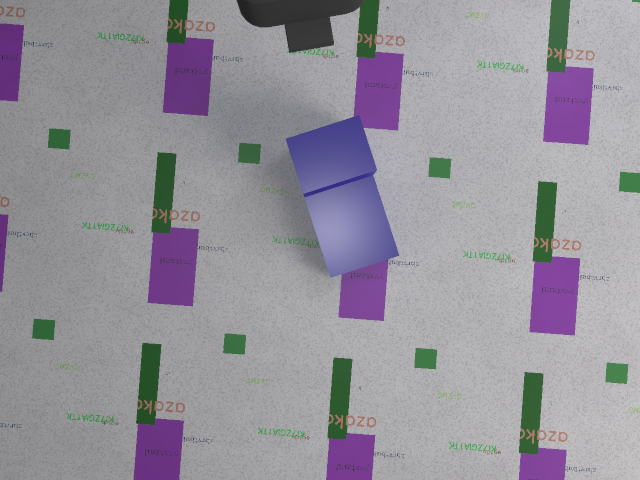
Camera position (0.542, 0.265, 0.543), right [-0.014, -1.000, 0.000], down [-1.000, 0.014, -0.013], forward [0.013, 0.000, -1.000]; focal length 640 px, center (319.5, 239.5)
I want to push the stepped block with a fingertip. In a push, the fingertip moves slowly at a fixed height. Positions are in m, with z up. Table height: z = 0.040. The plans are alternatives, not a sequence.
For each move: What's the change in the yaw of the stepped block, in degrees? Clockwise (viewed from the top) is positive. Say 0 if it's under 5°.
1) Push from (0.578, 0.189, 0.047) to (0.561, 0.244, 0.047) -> 36
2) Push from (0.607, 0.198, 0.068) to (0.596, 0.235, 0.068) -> 0
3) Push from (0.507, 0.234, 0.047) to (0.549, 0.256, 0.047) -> 12
